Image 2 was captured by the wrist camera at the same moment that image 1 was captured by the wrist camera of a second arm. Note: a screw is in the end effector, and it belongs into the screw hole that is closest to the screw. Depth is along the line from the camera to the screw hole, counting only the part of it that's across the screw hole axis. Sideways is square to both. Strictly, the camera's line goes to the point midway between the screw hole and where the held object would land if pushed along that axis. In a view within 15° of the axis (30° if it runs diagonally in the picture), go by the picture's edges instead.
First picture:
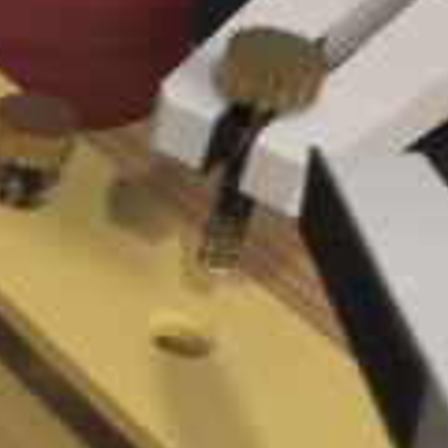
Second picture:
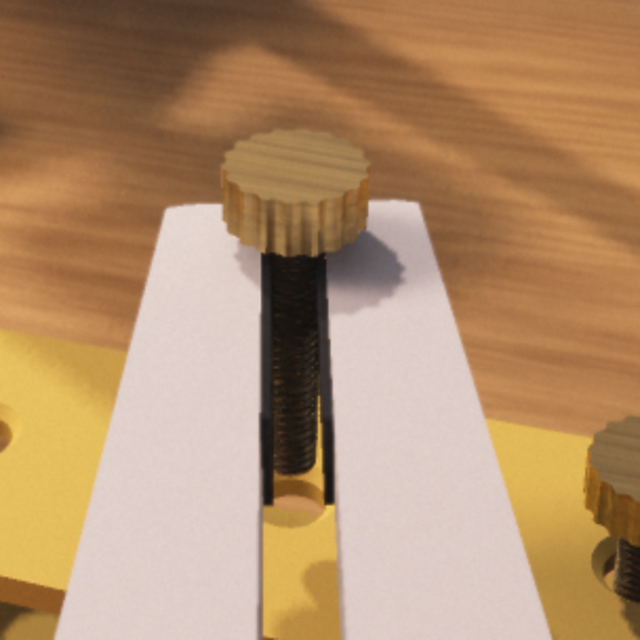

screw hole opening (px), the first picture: (179, 333)
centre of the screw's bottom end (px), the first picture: (216, 262)
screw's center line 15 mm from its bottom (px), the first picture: (252, 138)
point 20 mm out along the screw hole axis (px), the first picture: (233, 173)
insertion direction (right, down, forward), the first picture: [-0.14, 0.81, 0.57]
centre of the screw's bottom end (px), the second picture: (289, 460)
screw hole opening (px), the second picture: (290, 494)
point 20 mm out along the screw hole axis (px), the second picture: (285, 280)
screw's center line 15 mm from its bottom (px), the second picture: (293, 290)
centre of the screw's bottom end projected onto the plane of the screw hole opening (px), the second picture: (291, 532)
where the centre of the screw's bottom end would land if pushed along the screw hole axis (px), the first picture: (198, 315)

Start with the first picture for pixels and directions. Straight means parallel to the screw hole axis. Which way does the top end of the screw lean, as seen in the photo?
Left

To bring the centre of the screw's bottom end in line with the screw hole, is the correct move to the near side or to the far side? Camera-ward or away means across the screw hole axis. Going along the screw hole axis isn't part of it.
near side

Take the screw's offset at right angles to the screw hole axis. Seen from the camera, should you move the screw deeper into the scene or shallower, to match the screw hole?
Shallower
